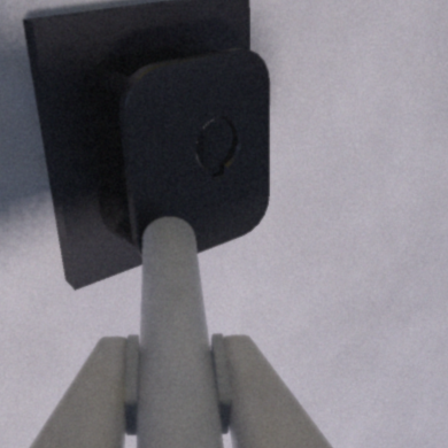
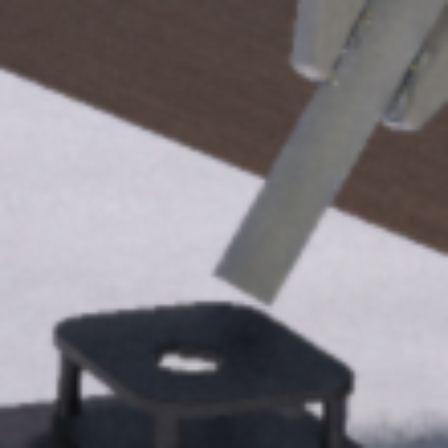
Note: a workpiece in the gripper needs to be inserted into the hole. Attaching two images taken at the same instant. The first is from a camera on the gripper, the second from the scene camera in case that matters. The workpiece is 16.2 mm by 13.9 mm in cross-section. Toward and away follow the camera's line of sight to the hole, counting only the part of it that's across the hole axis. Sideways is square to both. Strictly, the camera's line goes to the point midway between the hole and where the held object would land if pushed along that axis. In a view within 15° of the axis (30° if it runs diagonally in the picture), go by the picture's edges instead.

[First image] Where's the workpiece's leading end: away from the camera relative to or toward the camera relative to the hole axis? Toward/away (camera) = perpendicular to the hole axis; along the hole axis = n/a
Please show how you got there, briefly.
The first image: tip at [169, 240], hole at [219, 144]
The second image: tip at [241, 290], hole at [188, 356]
Let g be the gap along the axis, d the offset away from the first image's camera, and s the offset downward in the first image
s ≈ 29.2 mm
In the first image it looks -2.9 mm out along the axis: 0.65 g + 0.75 d - 0.11 s = -2.9
In the second image it looks 14.0 mm out along the axis: 0.95 g + 0.06 d + 0.31 s = 14.0
Solving: g = 5.5 mm, d = -4.3 mm
Answer: Toward
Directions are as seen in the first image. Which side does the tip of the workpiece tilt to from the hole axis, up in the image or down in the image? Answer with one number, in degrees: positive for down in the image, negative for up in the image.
-20
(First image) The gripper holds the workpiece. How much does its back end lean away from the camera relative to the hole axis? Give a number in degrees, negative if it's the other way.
-25
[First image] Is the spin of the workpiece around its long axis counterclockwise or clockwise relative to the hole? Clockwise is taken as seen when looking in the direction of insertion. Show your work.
Across its tip, its midline runs from [143, 240] to [194, 240]
Matched to the hole, that would run from [143, 241] to [194, 238]
So it's rolled about 4° clockwise
Answer: Clockwise
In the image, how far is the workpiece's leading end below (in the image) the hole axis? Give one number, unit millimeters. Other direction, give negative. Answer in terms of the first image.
29.2
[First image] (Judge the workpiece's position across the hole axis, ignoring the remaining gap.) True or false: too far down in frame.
True
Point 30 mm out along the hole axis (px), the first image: [295, 175]
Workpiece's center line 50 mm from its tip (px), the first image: [175, 371]
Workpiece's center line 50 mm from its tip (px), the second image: [363, 77]
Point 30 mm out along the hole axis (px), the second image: [195, 210]
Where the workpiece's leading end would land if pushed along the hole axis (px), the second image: [239, 315]
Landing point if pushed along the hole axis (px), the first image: [158, 232]
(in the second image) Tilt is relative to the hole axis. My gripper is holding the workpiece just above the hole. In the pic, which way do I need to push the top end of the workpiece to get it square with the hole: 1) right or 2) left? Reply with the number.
2
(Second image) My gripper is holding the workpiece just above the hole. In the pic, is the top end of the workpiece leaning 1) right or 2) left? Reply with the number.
1
